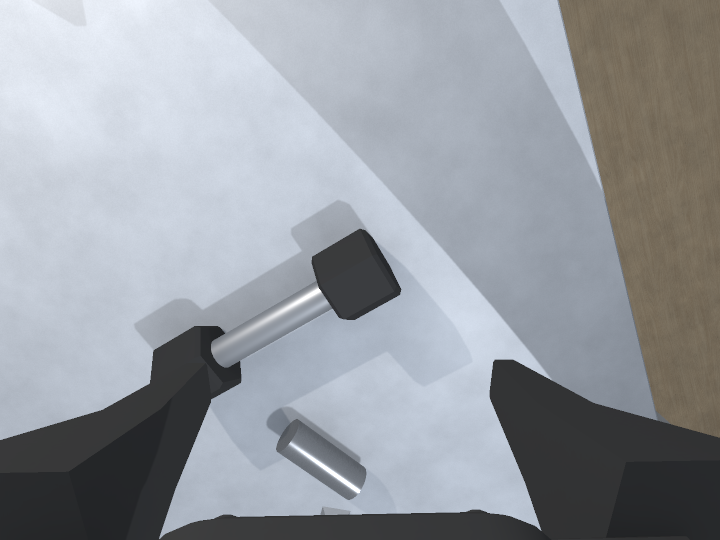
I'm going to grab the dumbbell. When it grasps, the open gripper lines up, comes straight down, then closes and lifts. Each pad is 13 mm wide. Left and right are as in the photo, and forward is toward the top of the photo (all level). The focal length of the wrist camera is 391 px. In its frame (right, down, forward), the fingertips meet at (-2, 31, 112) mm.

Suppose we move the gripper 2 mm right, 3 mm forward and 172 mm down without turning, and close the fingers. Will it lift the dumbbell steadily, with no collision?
No

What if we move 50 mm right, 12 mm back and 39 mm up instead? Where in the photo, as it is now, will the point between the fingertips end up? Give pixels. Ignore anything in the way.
(595, 535)

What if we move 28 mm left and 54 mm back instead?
(268, 523)

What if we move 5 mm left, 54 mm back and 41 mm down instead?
(339, 433)

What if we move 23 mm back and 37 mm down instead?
(352, 376)

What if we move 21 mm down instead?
(351, 344)

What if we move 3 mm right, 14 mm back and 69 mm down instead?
(356, 320)

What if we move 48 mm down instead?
(351, 310)

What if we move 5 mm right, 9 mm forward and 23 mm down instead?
(364, 317)
